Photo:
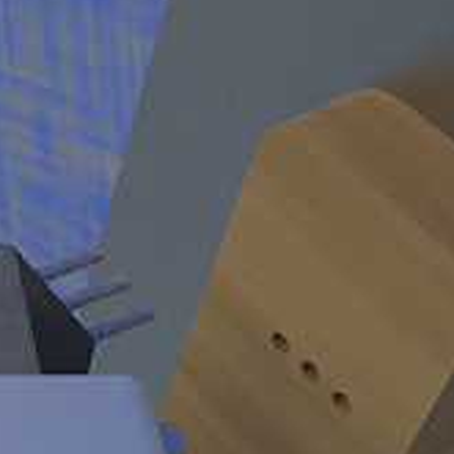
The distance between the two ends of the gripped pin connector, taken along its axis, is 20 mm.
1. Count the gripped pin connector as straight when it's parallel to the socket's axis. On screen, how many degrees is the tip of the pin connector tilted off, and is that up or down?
3°, down
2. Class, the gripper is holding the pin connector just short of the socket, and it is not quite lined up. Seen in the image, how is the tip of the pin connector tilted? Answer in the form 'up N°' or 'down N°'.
down 3°
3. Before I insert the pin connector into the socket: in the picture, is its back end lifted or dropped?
Lifted
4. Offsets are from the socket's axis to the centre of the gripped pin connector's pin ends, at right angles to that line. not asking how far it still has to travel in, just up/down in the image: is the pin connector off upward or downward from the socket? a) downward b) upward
b
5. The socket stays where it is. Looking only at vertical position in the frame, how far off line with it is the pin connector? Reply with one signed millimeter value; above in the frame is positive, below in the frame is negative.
+12.9 mm
